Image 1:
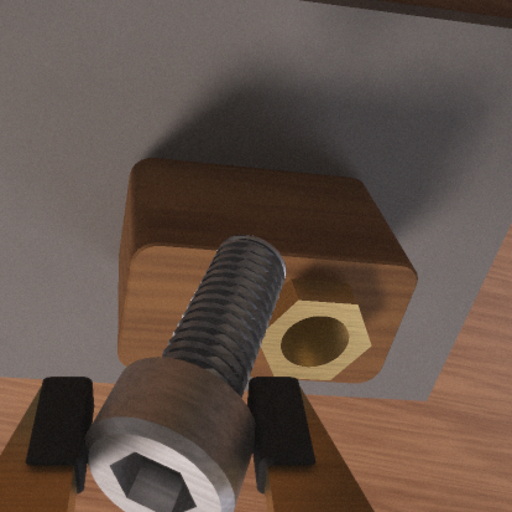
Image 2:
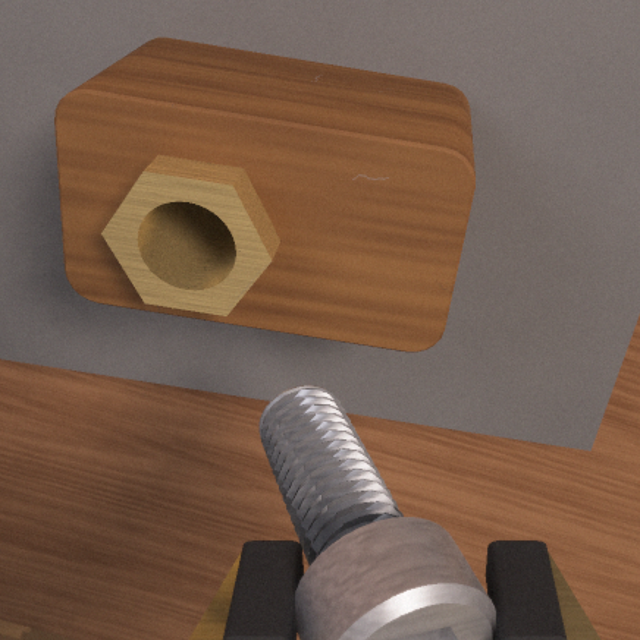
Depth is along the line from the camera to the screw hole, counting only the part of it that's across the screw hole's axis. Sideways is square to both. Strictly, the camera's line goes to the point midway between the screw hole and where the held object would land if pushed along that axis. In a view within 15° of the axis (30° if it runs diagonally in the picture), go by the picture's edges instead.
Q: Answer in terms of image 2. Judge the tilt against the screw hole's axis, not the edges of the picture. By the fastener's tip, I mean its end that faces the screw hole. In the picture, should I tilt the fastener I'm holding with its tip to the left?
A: No
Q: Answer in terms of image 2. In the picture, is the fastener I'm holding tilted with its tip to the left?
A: Yes
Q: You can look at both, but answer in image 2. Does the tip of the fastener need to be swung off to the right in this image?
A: Yes.
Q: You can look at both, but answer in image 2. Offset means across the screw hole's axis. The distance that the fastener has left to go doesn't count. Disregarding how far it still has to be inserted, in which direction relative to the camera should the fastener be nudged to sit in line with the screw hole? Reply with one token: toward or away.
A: toward
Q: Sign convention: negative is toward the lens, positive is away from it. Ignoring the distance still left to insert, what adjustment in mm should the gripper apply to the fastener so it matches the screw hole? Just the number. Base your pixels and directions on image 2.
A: -20.8
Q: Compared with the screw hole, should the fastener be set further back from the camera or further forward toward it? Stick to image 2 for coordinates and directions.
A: Further forward
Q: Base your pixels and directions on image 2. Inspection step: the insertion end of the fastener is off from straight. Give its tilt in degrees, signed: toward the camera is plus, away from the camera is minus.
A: -12°
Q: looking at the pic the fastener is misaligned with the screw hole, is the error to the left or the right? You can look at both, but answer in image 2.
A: to the right
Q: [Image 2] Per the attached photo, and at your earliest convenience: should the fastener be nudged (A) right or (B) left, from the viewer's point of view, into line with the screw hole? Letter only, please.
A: B
